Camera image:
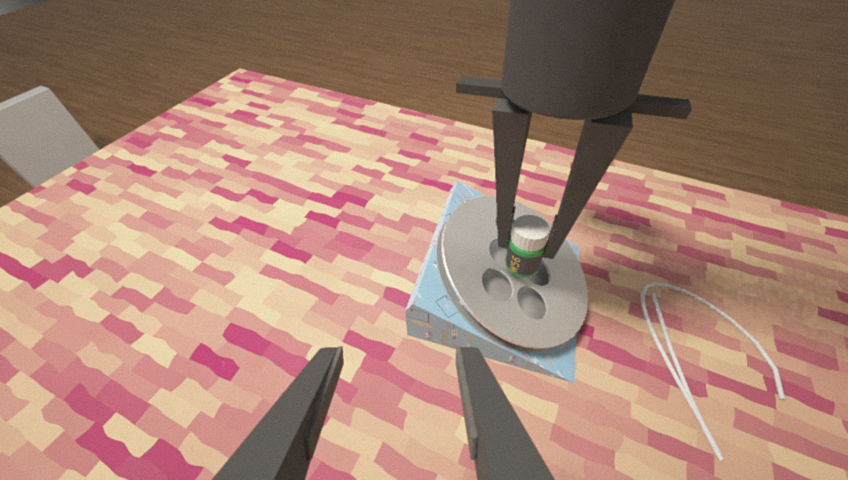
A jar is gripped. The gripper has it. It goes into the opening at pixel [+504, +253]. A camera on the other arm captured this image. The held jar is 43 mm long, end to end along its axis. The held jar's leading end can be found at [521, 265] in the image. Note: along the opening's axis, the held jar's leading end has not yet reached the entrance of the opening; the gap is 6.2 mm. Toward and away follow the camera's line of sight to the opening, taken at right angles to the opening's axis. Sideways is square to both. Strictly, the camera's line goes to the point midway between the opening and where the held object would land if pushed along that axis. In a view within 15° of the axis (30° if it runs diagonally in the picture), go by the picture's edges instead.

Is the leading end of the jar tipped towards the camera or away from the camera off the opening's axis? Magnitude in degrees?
11 degrees away

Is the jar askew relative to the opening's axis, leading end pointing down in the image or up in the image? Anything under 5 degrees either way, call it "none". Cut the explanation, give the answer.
down

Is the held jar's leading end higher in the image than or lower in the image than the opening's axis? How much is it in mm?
15.9 mm lower
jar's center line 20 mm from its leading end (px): [526, 248]
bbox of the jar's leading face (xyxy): [507, 254, 536, 276]
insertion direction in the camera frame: [-0.37, 0.51, 0.78]
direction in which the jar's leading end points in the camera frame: [0.05, 0.69, 0.72]
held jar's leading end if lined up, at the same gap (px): [508, 249]
